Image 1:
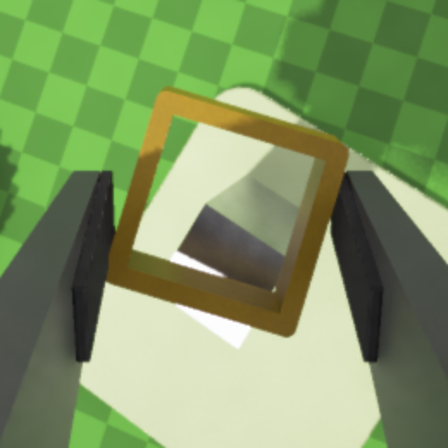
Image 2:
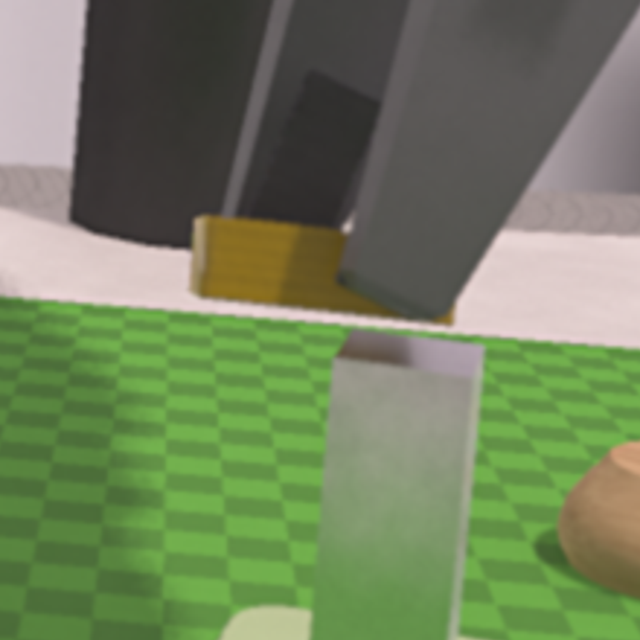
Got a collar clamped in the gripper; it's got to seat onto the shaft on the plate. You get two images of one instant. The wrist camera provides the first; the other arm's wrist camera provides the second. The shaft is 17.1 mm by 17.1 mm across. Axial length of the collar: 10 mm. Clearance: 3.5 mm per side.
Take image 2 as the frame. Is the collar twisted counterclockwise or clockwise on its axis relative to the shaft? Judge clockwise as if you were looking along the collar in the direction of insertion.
counterclockwise
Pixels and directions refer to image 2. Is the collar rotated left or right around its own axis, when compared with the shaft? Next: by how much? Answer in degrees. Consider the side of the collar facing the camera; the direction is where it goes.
right, 14°
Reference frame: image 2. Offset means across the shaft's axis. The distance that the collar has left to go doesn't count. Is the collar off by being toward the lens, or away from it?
Toward the lens, 4 mm.
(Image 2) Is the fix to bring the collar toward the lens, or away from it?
Away from the lens, 4 mm.
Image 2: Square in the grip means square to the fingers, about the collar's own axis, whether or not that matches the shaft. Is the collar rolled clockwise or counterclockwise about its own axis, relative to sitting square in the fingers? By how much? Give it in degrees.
clockwise, 17°
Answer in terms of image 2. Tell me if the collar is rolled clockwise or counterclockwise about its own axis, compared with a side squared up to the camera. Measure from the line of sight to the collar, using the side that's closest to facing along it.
counterclockwise
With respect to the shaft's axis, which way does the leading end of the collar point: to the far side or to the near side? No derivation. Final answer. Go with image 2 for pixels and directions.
near side
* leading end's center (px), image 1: (224, 199)
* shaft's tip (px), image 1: (221, 274)
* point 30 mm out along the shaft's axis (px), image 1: (183, 324)
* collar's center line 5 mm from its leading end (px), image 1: (225, 206)
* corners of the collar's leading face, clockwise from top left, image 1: (162, 83), (340, 137), (286, 316), (108, 261)
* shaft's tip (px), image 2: (410, 351)
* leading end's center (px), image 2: (313, 309)
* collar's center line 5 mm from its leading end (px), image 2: (317, 269)
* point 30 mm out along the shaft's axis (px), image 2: (432, 117)
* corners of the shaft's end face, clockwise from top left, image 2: (353, 327), (485, 345), (473, 377), (333, 357)
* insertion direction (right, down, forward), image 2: [-0.07, 0.99, 0.11]
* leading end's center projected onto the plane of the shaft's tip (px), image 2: (310, 348)
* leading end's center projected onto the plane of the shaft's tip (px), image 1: (229, 195)
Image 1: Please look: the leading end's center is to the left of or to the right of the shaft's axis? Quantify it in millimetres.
right, 1 mm
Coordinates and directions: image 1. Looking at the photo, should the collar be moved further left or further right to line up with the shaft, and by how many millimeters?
Further left, 1 mm
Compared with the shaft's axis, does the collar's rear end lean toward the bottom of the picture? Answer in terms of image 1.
yes
